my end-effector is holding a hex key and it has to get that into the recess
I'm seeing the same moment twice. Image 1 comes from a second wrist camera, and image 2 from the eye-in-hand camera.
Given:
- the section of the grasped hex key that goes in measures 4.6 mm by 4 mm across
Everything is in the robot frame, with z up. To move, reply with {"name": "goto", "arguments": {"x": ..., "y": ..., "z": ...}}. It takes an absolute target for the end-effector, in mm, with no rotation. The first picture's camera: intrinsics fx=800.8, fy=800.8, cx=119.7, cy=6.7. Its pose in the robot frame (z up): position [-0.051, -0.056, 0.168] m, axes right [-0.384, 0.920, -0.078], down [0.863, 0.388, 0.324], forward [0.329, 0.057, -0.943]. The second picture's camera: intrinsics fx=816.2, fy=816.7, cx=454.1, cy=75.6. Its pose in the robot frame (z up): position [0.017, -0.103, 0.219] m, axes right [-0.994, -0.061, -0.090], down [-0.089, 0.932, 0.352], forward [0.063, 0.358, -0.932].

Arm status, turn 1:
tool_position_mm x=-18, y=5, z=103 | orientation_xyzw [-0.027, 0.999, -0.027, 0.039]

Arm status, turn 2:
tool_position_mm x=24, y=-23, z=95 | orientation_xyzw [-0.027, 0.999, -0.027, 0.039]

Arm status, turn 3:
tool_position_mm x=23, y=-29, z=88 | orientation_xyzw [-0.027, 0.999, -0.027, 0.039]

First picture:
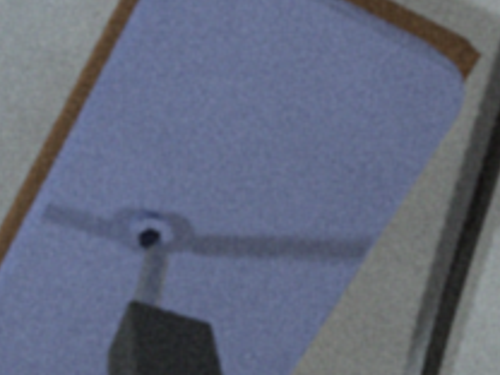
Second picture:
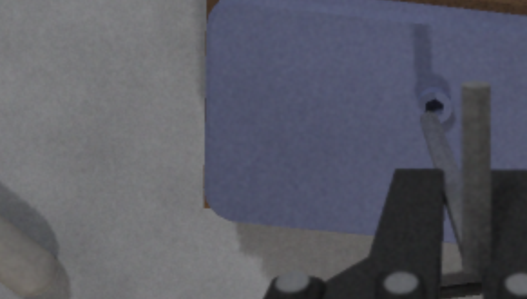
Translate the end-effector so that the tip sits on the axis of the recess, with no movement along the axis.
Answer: {"name": "goto", "arguments": {"x": 22, "y": -31, "z": 88}}
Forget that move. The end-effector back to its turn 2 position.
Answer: {"name": "goto", "arguments": {"x": 24, "y": -23, "z": 95}}
